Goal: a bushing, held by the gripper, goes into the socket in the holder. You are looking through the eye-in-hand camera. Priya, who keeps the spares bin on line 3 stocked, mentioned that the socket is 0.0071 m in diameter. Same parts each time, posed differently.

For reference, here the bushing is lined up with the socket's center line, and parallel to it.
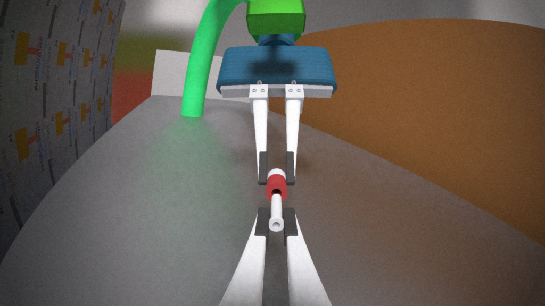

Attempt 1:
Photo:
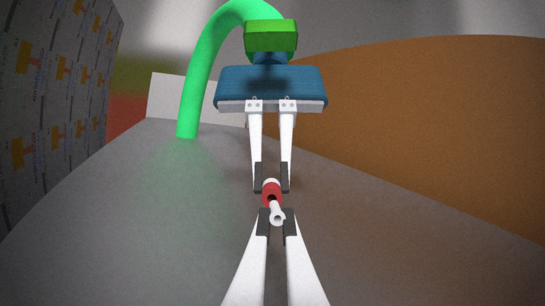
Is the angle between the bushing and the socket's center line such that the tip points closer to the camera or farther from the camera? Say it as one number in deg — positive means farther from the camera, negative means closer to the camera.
8
